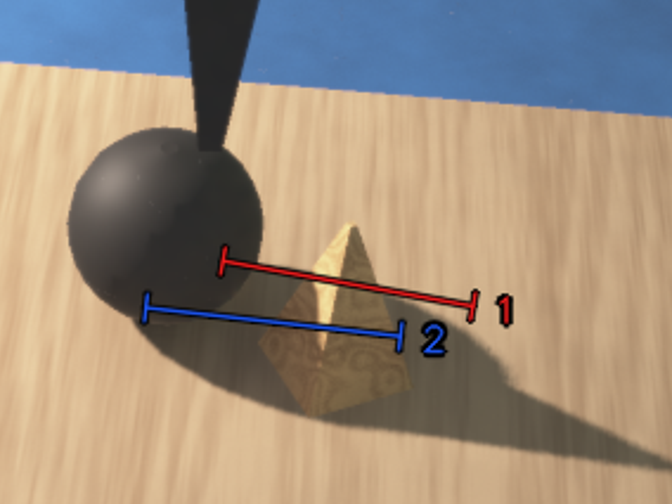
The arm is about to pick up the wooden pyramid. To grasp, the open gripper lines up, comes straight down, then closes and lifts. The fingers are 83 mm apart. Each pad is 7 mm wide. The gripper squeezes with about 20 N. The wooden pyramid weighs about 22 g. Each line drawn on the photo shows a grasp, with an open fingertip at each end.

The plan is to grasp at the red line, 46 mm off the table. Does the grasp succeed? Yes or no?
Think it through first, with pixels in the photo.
Open fingertips: [222, 261] and [473, 306]
Way in: clear.
The fingers overlap it by 6 mm from their tips.
They meet a corner or a slope.
That's too steep for friction to hold.
Answer: No
